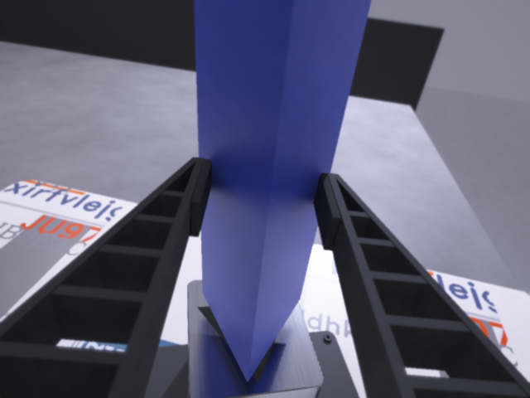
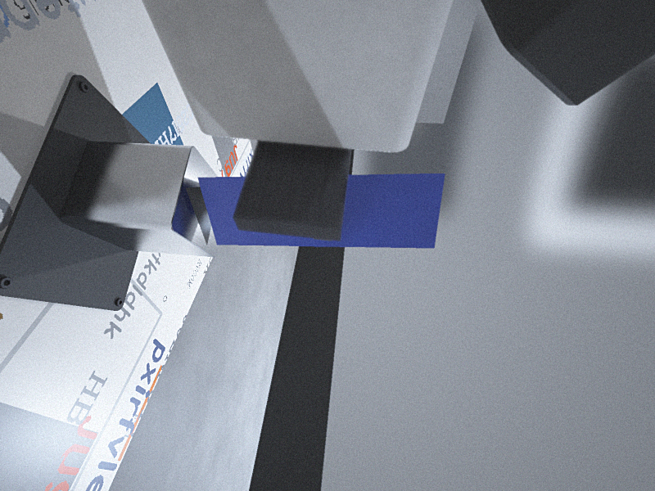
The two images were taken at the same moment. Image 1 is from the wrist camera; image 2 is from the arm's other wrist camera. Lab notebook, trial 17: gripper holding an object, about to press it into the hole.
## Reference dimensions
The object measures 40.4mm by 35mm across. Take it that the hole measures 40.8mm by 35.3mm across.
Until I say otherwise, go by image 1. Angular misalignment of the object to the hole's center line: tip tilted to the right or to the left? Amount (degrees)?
1° right

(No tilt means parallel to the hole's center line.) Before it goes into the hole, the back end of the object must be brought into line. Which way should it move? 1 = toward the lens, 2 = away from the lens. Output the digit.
2

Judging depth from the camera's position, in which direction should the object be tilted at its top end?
Away from the camera's position

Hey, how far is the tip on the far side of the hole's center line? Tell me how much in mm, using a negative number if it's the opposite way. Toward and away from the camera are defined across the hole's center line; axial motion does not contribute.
-3.4

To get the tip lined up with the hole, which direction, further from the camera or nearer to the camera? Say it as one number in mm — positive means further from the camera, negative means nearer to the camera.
3.4

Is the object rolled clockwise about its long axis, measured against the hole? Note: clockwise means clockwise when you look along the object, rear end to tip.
Yes
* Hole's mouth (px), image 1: [248, 326]
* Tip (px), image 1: [250, 320]
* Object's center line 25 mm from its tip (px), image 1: [255, 279]
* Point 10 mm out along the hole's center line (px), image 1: [251, 310]
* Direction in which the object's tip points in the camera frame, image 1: [-0.09, 0.79, 0.61]
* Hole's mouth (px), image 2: [205, 206]
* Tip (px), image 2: [216, 204]
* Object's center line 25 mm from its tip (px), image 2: [258, 204]
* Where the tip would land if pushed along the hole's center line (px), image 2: [203, 203]
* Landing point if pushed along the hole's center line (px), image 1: [248, 333]
